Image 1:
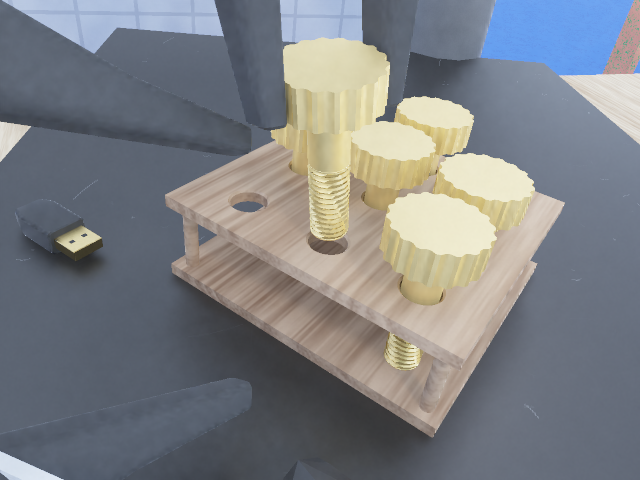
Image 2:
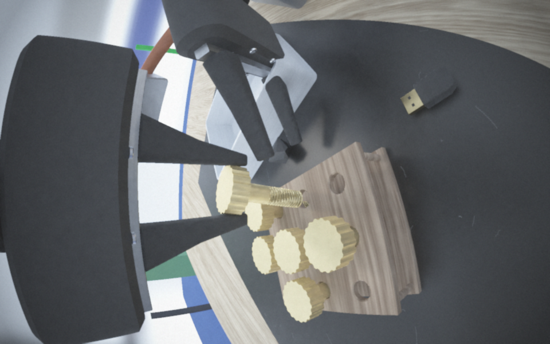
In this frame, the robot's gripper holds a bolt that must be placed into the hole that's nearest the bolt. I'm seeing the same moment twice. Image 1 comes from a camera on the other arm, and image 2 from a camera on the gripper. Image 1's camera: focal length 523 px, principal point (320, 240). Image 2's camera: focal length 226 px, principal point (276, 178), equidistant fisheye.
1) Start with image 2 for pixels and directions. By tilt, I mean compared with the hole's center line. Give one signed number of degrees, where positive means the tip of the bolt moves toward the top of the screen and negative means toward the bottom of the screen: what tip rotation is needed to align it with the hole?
9
